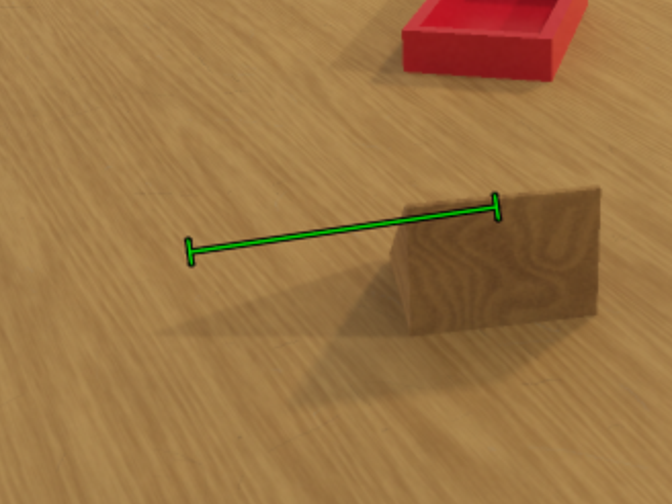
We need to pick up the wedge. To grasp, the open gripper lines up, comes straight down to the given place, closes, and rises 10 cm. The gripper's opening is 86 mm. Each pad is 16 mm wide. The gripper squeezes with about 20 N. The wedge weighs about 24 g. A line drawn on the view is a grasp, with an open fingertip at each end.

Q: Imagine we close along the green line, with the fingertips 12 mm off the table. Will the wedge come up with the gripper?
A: No.
